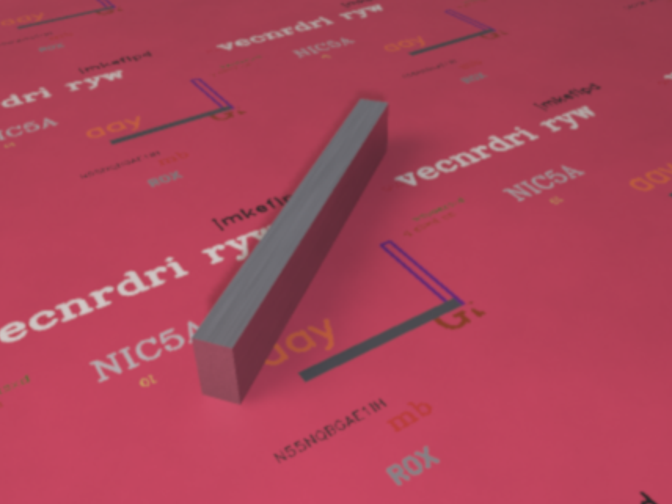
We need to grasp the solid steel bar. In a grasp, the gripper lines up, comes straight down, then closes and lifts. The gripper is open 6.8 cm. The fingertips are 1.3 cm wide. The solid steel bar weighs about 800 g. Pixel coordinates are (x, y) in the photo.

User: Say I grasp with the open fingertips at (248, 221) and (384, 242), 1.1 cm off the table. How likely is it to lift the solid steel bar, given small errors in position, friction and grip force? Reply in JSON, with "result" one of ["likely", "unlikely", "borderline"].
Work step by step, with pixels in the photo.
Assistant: Way in: clear.
The fingers overlap it by 2.0 cm from their tips.
Width at the pads: 1.7 cm
Once gripped, the pads press on it head-on.
Weight: about 800 g
Center of mass: (312, 222), 0.1 cm horizontally from the middle of where it's gripped
The pads can hold that.
Answer: {"result": "likely"}
